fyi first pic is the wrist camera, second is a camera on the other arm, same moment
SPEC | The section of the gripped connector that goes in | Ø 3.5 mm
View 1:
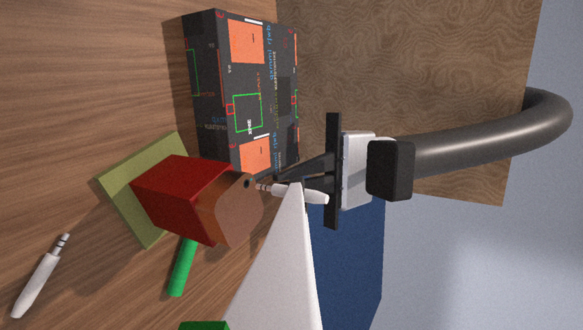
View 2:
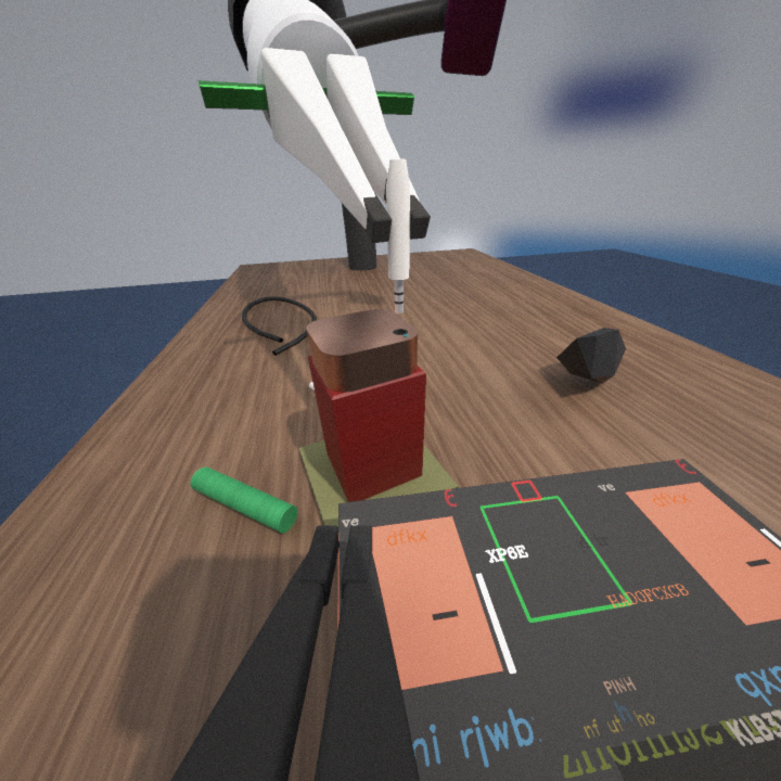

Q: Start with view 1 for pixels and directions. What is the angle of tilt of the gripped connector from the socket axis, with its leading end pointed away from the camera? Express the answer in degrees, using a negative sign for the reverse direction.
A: 0

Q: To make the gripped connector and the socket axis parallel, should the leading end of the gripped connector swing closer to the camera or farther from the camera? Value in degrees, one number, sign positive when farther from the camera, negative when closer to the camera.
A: 0

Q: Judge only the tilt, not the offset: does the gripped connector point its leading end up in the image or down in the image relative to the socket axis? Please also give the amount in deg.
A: 0°

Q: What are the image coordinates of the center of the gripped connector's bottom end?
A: (256, 186)

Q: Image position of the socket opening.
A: (246, 183)

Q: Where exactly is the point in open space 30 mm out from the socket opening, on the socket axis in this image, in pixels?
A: (284, 191)

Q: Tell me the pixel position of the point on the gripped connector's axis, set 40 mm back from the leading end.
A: (311, 196)

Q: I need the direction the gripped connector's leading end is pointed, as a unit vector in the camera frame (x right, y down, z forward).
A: [-0.85, -0.11, 0.51]

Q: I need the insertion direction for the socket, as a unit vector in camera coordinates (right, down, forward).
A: [-0.85, -0.12, 0.51]

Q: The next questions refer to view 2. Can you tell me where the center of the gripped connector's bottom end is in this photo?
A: (399, 313)

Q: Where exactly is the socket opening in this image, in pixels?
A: (400, 332)

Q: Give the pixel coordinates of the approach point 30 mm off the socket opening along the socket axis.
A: (399, 254)

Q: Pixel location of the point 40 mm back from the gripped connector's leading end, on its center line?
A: (398, 195)

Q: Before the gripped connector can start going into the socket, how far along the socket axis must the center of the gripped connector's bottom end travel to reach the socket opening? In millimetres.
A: 8.2 mm

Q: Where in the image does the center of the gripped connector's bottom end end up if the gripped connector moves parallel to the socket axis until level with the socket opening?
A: (399, 332)

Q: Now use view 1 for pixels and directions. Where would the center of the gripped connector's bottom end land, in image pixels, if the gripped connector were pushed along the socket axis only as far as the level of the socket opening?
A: (246, 184)
